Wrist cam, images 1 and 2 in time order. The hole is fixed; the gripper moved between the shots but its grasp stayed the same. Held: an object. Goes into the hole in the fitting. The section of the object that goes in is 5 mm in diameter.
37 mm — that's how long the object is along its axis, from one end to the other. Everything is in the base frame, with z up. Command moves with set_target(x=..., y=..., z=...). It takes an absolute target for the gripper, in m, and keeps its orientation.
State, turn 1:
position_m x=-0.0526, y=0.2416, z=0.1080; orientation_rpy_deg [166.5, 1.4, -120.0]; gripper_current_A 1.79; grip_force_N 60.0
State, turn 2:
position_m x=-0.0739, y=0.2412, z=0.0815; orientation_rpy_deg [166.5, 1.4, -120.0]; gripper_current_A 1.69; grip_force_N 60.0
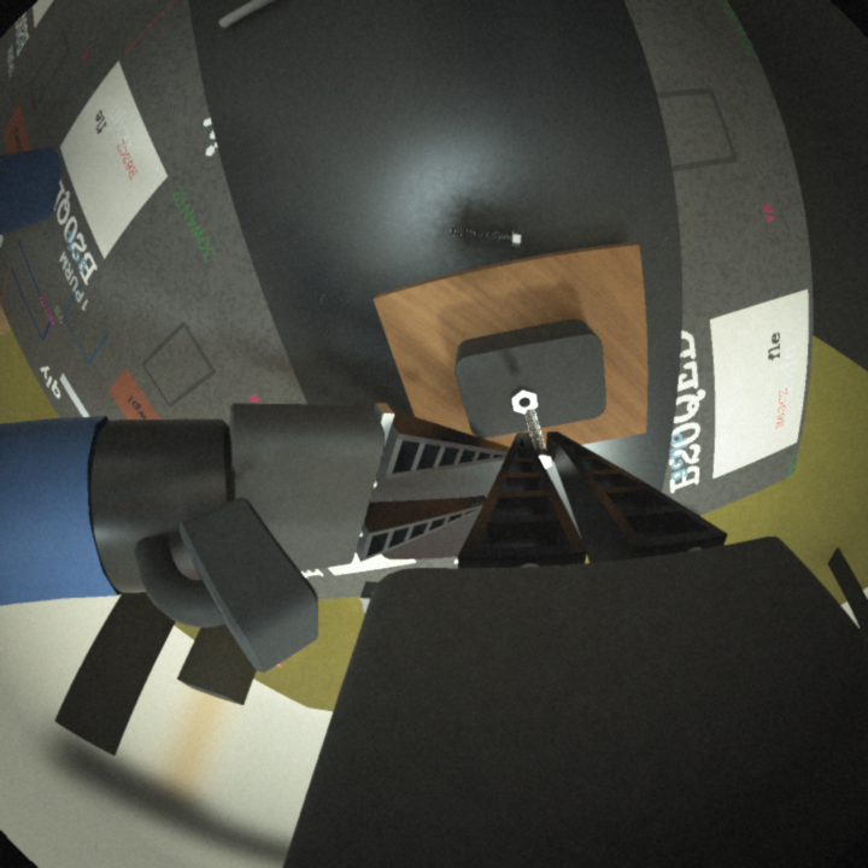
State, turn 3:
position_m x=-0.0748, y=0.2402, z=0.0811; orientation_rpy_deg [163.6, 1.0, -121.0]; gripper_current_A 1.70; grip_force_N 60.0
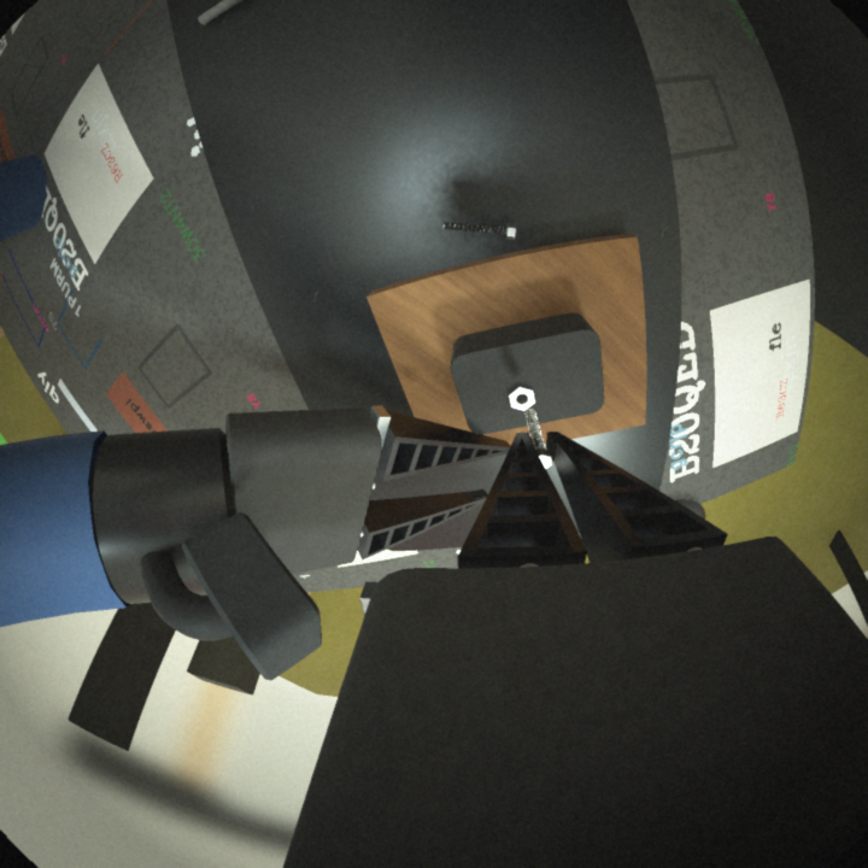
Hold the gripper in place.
set_target(x=-0.0748, y=0.2402, z=0.0811)
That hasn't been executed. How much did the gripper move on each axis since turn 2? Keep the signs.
x=-0.0009, y=-0.0010, z=-0.0004
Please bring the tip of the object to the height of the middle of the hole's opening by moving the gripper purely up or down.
set_target(x=-0.0748, y=0.2402, z=0.0662)
